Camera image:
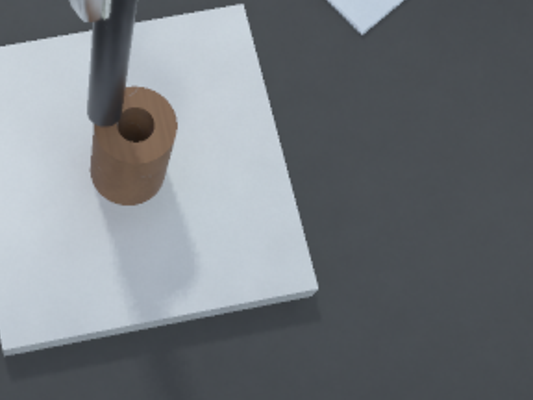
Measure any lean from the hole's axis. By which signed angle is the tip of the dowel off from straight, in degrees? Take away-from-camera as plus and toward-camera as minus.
-4°

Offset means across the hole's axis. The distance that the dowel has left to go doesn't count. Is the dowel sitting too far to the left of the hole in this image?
Yes

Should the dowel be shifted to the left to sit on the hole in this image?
No

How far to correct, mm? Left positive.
-7.4 mm

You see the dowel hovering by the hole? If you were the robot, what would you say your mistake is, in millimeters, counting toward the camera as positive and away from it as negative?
-1.4 mm

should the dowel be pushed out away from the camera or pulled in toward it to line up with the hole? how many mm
pulled in toward the camera, 1.4 mm
